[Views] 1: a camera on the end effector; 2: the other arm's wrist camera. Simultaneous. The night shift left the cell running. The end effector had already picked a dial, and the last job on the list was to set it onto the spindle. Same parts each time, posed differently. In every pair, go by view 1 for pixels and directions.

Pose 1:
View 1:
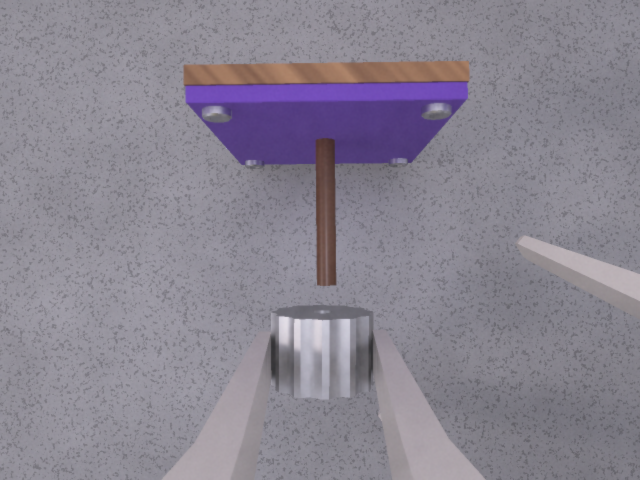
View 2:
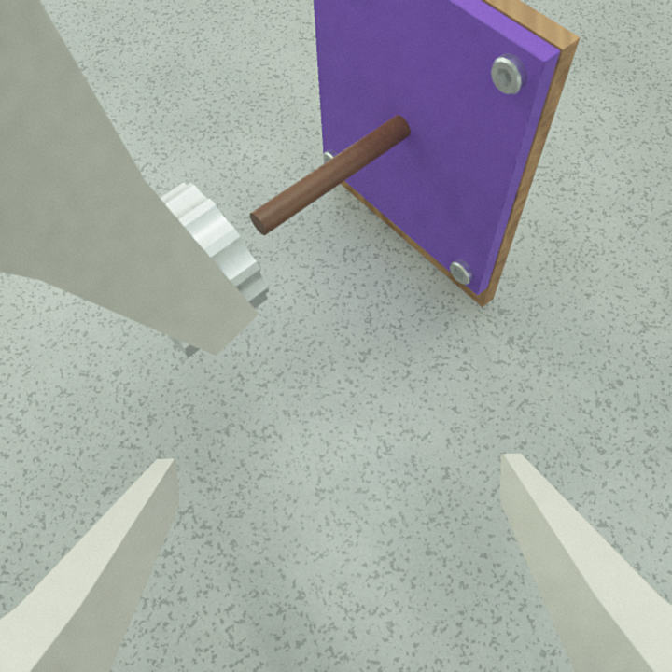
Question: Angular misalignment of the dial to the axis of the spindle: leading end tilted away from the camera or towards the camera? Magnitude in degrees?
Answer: Towards, 3°
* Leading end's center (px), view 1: (322, 311)
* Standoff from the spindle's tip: 7.4 mm

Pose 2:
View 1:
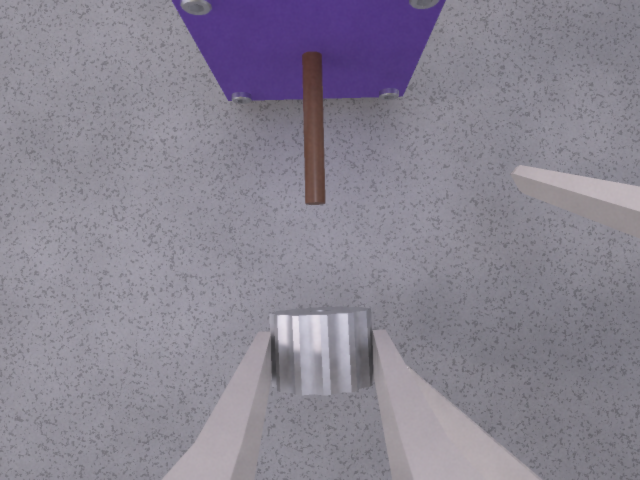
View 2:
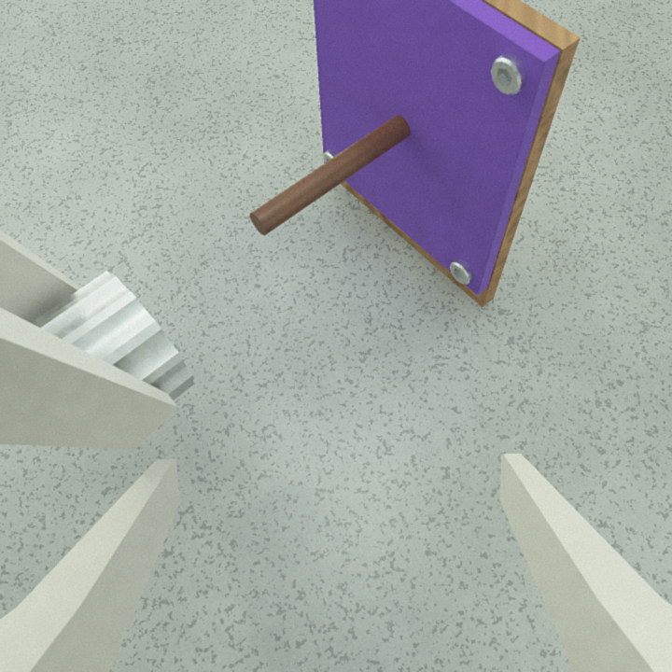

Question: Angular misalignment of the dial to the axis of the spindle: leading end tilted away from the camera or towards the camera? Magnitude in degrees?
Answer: 0°
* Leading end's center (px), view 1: (320, 310)
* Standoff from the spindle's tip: 29.0 mm

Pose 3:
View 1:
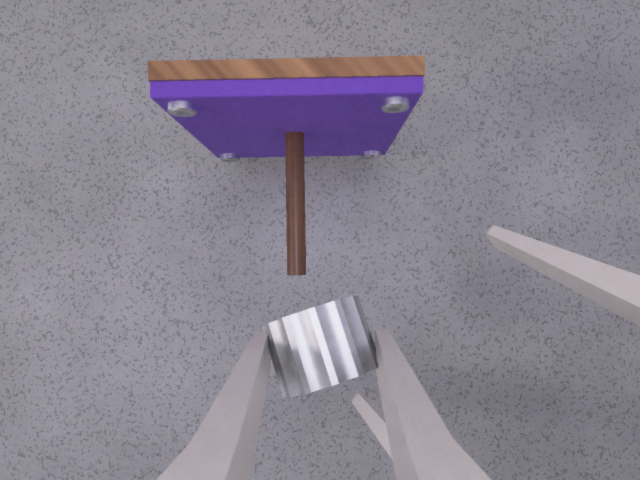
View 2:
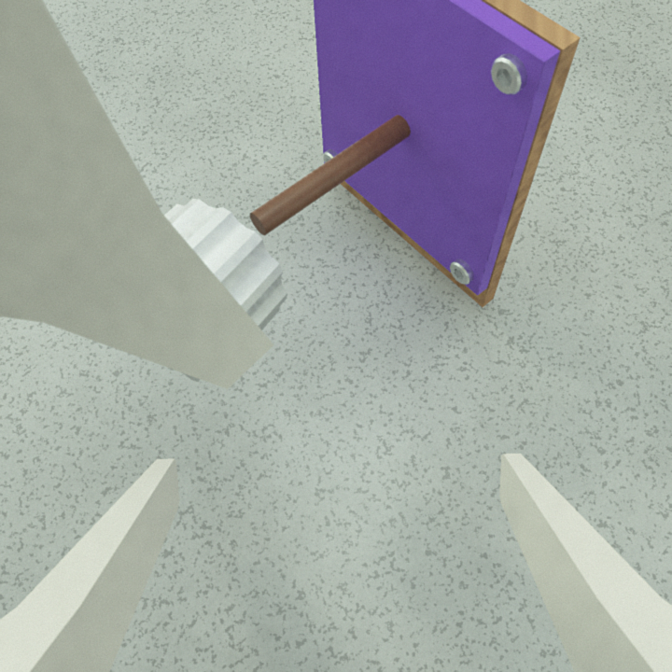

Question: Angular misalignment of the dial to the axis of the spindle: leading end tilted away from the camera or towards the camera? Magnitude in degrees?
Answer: Away, 10°
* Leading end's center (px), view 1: (310, 311)
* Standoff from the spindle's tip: 10.2 mm

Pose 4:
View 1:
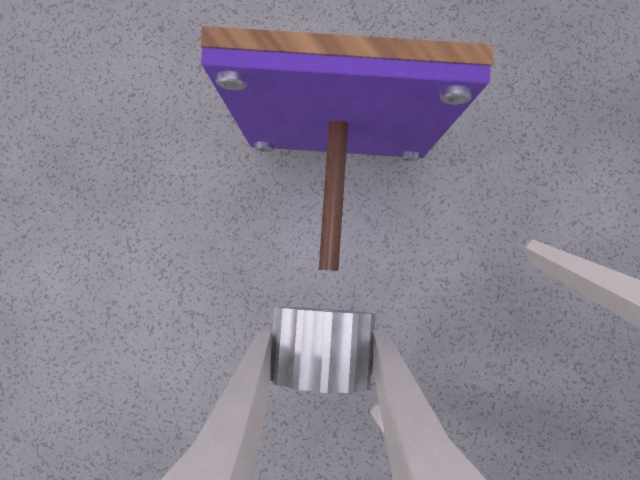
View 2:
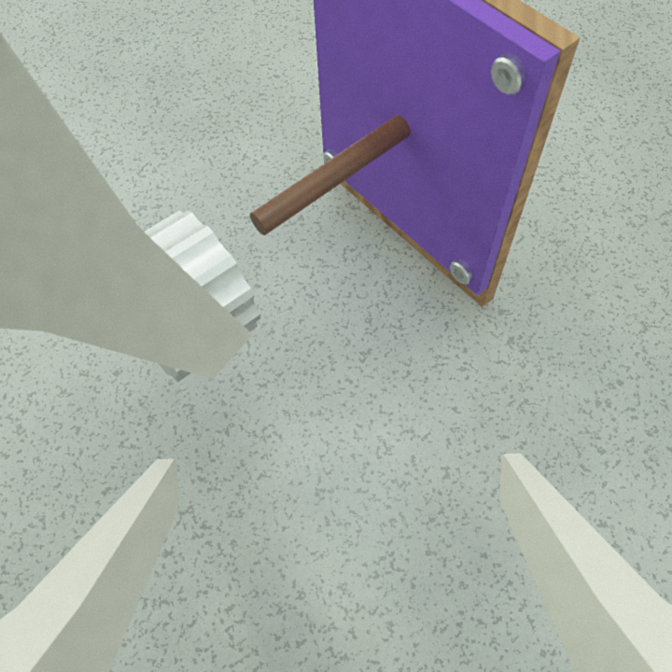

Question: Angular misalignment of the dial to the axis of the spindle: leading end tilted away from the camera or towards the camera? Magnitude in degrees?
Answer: Away, 3°
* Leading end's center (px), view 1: (325, 310)
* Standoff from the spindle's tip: 11.2 mm

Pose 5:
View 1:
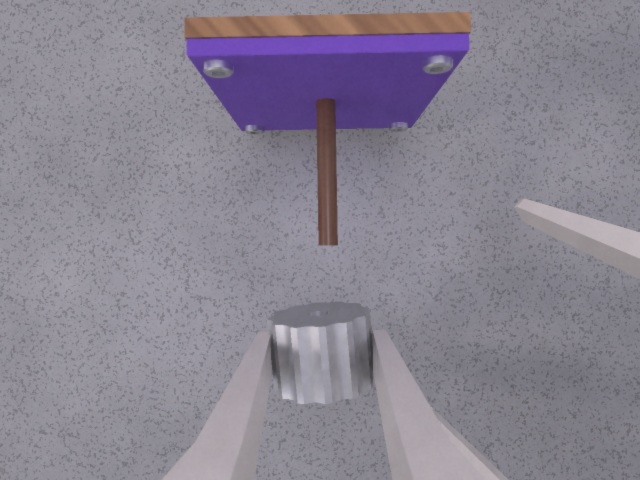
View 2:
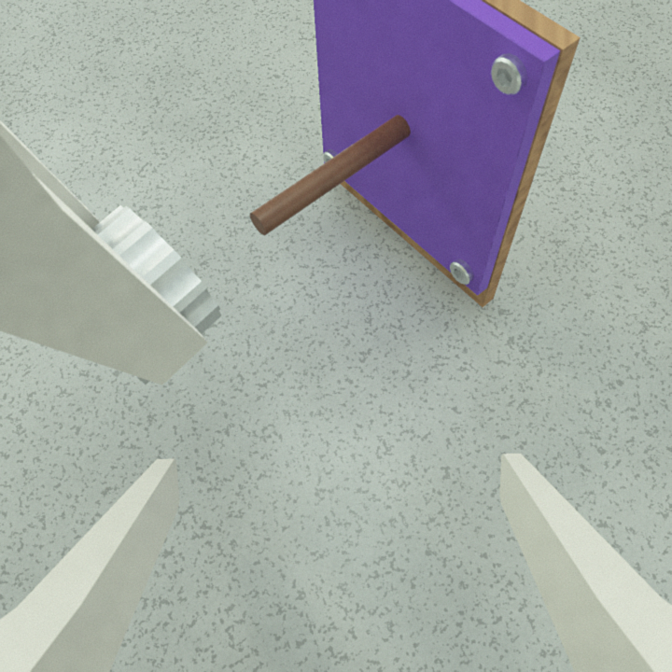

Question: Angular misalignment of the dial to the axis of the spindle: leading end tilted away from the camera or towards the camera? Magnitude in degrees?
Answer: Towards, 6°
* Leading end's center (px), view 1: (318, 313)
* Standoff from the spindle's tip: 18.7 mm
